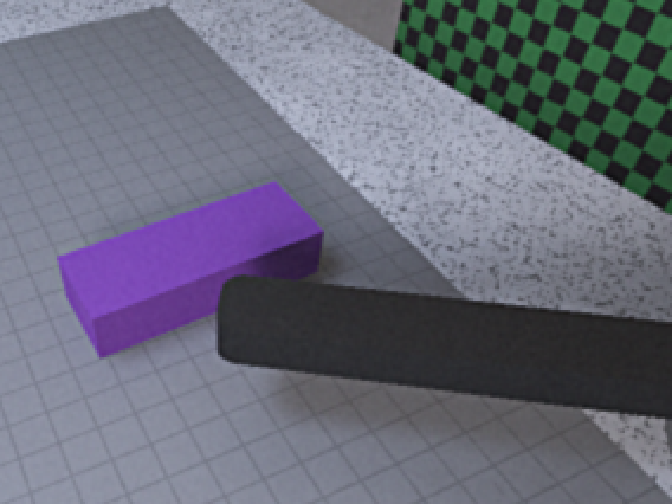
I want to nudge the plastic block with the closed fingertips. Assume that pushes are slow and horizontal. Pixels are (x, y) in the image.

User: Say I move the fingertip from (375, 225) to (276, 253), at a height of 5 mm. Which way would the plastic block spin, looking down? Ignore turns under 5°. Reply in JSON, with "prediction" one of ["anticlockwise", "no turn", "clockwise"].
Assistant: {"prediction": "no turn"}
